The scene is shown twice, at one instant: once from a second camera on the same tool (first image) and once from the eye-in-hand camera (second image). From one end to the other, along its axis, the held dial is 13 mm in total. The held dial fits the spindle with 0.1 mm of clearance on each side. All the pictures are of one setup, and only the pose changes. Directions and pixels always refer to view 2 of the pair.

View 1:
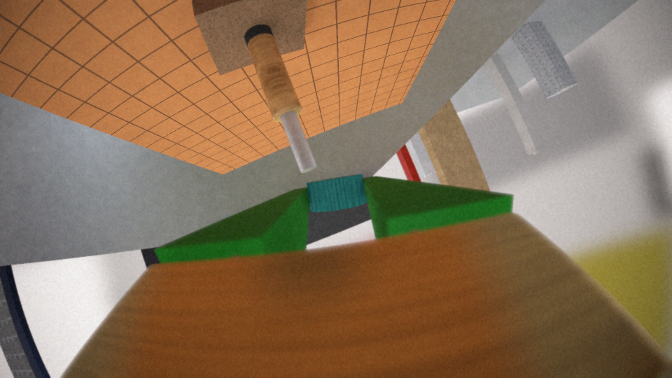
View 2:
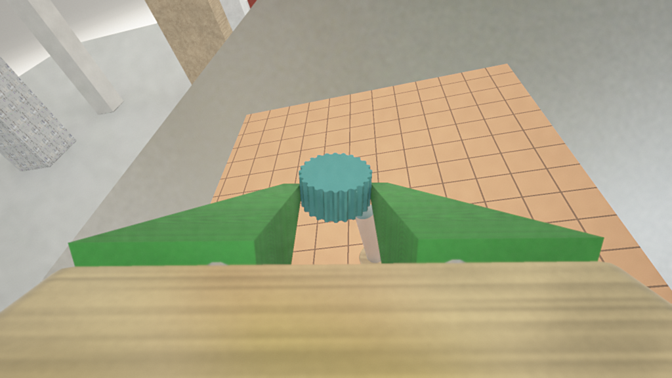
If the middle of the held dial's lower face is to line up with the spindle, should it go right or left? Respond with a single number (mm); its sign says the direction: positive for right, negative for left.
9.1
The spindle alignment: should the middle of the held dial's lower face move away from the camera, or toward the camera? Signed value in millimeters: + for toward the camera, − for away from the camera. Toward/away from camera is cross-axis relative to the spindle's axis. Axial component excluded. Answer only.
1.8
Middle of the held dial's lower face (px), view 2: (335, 200)
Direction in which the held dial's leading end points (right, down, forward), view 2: [0.01, 0.81, 0.59]

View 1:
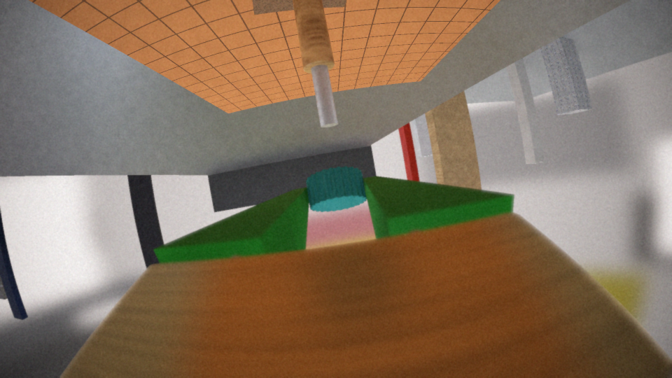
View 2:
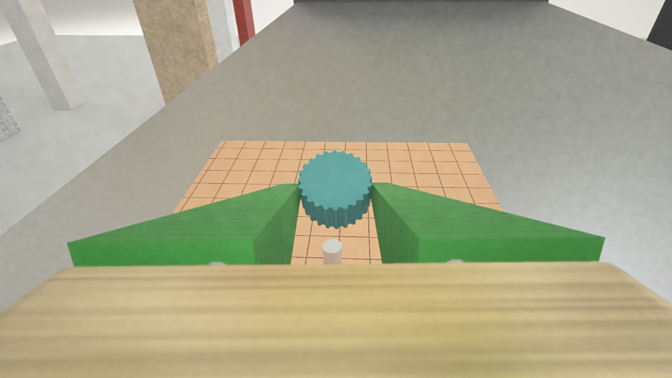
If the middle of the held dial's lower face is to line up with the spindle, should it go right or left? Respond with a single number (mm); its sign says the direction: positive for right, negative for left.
-2.1
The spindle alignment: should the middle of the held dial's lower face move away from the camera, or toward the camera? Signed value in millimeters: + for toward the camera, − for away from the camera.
0.7
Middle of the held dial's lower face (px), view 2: (336, 198)
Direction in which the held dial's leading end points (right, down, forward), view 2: [0.03, 0.57, 0.82]
